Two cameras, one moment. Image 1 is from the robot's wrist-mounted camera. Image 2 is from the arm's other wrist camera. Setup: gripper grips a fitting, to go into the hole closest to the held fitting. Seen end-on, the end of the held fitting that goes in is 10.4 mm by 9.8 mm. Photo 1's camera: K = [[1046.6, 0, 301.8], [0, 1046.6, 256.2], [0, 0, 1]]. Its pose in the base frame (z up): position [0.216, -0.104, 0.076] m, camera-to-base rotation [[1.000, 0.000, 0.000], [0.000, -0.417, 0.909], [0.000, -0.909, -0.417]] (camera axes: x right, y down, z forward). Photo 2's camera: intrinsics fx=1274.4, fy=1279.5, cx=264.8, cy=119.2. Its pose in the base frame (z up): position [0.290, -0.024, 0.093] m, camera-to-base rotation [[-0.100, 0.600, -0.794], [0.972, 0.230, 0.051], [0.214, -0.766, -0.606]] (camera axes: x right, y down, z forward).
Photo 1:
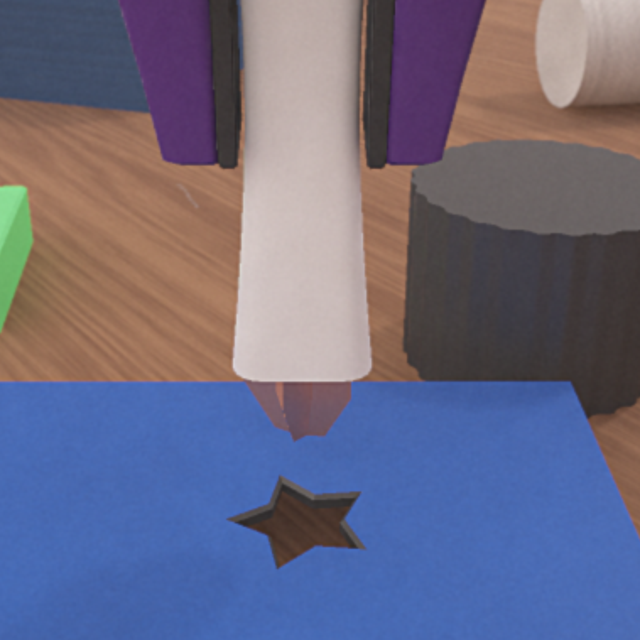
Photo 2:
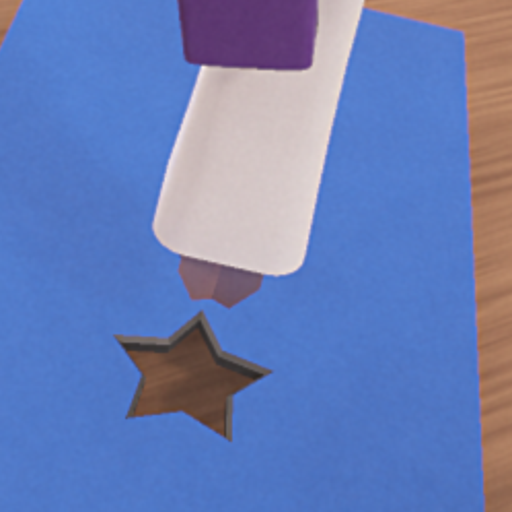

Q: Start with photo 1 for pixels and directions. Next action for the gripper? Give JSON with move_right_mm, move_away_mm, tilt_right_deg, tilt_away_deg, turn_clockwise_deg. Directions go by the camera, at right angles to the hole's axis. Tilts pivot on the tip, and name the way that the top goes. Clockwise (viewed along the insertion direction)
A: {"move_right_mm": 0.0, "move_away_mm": 0.0, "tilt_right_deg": 0, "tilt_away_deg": 0, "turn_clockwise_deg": 0}
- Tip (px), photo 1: [302, 427]
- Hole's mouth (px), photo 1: [302, 519]
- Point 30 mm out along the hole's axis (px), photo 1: [302, 243]
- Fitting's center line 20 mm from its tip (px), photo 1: [302, 234]
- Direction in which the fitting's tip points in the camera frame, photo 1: [0.00, 0.91, 0.42]
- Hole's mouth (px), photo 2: [189, 373]
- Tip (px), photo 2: [213, 286]
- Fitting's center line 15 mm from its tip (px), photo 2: [251, 146]
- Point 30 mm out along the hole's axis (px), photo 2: [263, 103]
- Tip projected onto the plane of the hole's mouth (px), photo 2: [189, 373]
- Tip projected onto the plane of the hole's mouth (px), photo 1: [302, 519]
